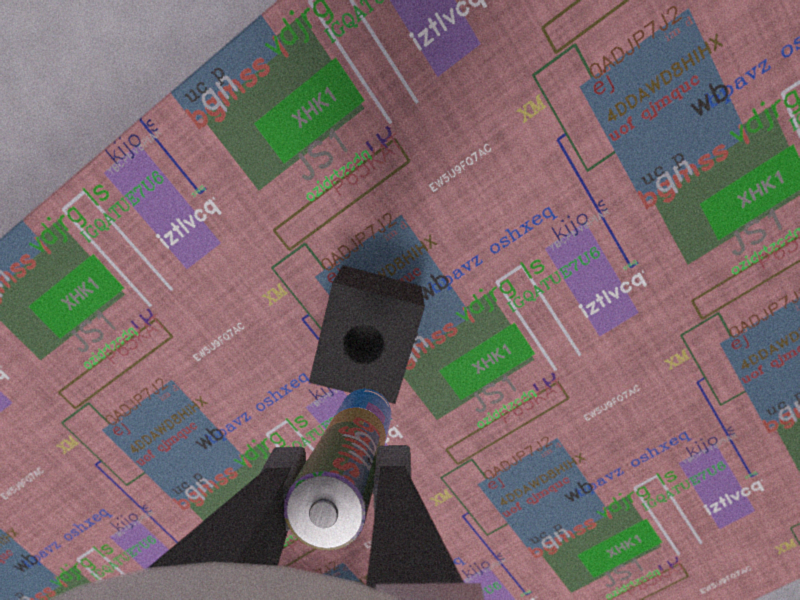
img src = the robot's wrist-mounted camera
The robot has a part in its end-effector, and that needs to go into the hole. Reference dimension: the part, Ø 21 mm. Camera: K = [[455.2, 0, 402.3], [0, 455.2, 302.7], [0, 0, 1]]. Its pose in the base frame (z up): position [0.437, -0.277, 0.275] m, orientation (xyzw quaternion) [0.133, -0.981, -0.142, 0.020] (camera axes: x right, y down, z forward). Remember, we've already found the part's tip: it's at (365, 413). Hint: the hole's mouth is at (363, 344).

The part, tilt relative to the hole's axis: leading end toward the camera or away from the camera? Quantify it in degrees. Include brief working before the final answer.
Leading end at (365, 413)
50 mm back along its center line: (340, 473)
If it were straight, that would be at (353, 500)
The difference has a component of 22.7 px toward the camera
At about 2.85 px/mm, that's 22.7 / 2.85 = 8.0 mm
Its back end leans asin(8.0 / 50) = 9° that way, so its leading end points away from the camera
So: Away, 9°
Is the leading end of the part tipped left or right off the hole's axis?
Right
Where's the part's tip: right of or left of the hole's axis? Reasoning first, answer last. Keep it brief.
Leading end at (365, 413), hole at (363, 344)
Gap along the axis ≈ 68.0 mm
Pushed straight in, it lands at (375, 349)
Its miss has a component of 12.1 px right
Scale that way ≈ 1.84 px/mm
Offset = 12.1 / 1.84 = 6.6 mm
So: Right
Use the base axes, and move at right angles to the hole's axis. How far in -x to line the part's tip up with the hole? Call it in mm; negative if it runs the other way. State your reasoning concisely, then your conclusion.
Move right ≈ -6.6 mm, along [-1.00, -0.08, 0.00]
Move away from the camera ≈ -1.5 mm, along [-0.08, 1.00, 0.00]
x: -6.6 × -1.0 + -1.5 × -0.08 = 6.7 mm
So: -6.7
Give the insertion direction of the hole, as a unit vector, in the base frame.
[0.00, 0.00, -1.00]
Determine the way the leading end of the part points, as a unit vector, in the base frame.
[-0.11, 0.15, -0.98]
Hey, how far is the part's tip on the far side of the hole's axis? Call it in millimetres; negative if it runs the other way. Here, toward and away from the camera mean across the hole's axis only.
1.5
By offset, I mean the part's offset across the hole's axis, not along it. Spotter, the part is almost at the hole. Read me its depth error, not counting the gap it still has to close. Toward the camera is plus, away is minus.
-1.5 mm
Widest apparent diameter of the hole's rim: 40 px
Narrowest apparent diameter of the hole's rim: 37 px
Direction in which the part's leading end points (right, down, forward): [0.07, -0.11, 0.99]
